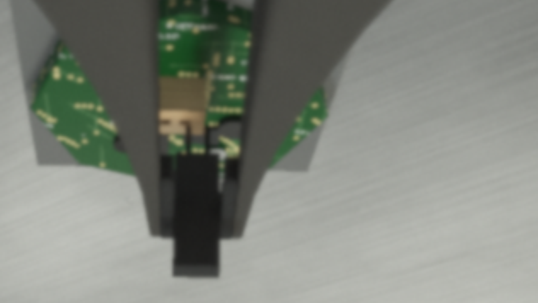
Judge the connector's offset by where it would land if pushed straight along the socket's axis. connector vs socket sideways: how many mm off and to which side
4.2 mm, right
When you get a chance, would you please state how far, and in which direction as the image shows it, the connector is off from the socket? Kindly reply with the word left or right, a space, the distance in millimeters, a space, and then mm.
right 4.2 mm
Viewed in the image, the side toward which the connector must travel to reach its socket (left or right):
Left
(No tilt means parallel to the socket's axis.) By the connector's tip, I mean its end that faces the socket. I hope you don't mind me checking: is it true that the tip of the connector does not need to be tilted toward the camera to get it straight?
No
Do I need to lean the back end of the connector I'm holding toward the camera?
No.
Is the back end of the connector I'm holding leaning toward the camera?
Yes.
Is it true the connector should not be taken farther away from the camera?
Yes
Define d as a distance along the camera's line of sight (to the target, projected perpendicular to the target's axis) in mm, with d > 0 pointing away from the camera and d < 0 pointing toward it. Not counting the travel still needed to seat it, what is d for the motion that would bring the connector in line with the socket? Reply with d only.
-1.4
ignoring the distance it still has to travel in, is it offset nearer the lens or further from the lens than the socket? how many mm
further from the lens, 1.4 mm
